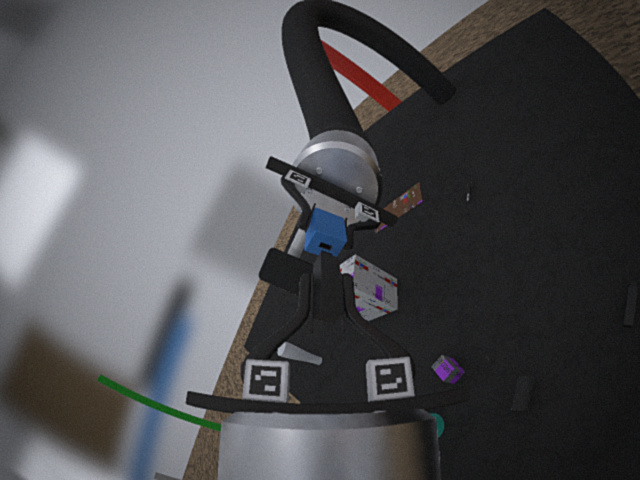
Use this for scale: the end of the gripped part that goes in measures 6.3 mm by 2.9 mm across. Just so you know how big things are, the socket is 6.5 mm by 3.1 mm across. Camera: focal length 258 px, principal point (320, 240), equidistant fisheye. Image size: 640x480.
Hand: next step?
It's lined up and straight, so guide it straight in.
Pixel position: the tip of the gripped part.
(325, 253)
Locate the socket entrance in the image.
(325, 246)
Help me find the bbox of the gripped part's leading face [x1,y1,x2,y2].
[319, 249, 332, 257]
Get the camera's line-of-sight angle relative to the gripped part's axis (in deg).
41°
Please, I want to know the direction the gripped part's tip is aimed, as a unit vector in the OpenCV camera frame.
[-0.01, -0.62, 0.79]
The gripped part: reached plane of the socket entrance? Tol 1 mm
no
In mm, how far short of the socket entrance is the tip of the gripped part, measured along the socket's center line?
5.9 mm
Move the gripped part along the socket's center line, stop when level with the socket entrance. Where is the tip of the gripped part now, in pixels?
(325, 246)
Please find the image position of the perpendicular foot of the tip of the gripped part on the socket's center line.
(325, 253)
